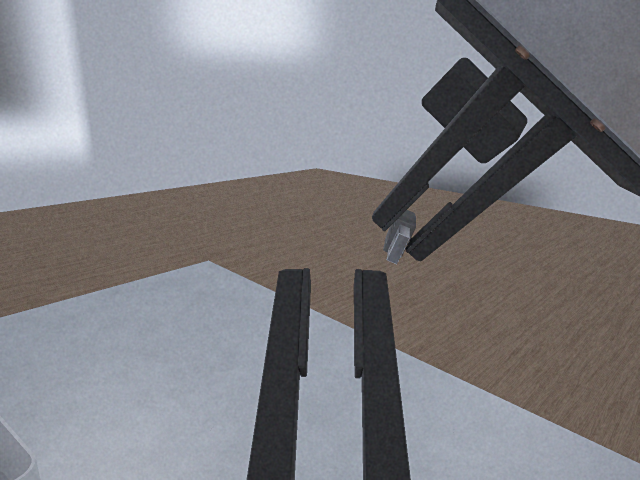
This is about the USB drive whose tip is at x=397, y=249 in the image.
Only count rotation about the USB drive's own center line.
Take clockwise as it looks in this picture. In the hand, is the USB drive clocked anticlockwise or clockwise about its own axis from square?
Anticlockwise
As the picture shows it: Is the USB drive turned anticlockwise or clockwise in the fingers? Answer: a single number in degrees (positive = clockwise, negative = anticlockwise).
-20
